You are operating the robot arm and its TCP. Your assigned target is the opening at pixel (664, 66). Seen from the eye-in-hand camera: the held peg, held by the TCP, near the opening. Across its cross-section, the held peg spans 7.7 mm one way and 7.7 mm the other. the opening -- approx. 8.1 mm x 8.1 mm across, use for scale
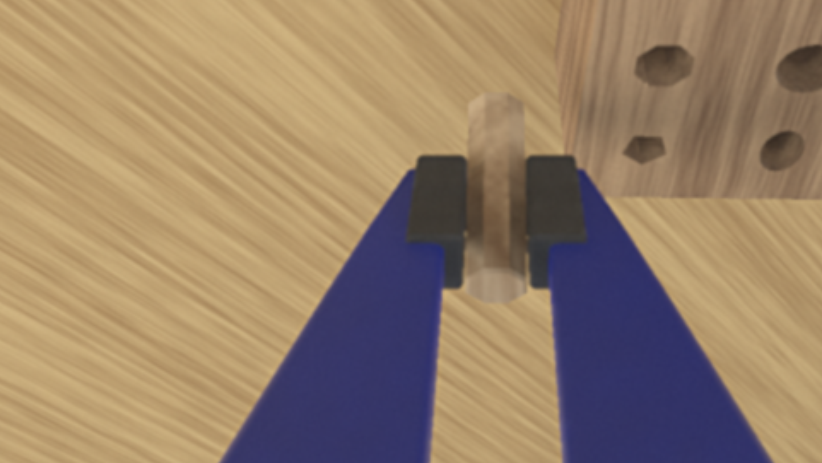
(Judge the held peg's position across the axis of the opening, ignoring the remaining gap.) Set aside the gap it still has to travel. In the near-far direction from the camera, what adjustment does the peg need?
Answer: Move it nearer the camera.
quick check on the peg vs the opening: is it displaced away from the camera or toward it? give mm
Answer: away from the camera, 3.1 mm
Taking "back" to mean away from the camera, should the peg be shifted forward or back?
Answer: forward
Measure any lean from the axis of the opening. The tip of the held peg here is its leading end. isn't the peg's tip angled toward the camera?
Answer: yes
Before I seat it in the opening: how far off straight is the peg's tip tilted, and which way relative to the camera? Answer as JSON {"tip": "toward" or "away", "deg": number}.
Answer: {"tip": "toward", "deg": 2}
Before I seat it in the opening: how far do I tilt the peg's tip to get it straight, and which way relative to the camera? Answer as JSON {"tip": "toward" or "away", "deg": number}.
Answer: {"tip": "away", "deg": 2}
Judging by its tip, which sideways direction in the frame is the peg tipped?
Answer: Right
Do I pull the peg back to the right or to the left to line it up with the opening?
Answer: right
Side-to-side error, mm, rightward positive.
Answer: -23.9 mm
